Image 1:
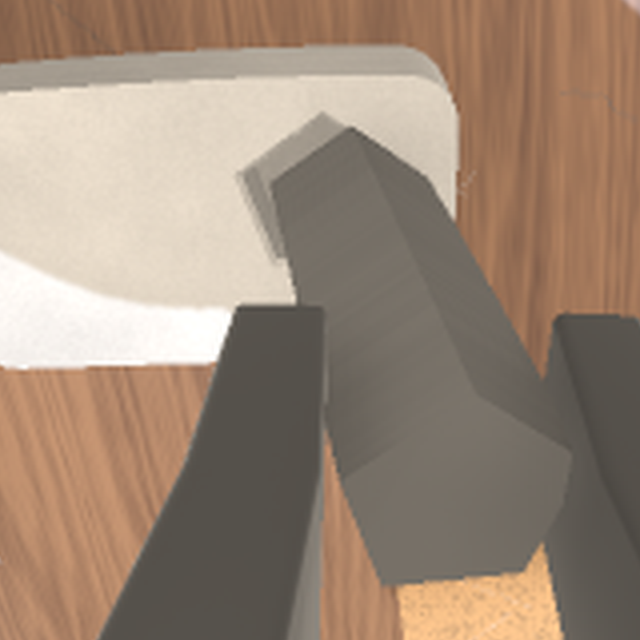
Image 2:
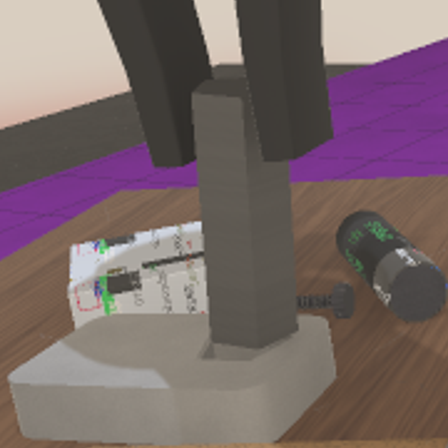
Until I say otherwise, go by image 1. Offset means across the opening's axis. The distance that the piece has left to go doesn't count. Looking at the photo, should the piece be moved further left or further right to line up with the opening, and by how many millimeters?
Further left, 3.7 mm

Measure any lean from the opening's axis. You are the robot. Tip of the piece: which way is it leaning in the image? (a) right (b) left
b
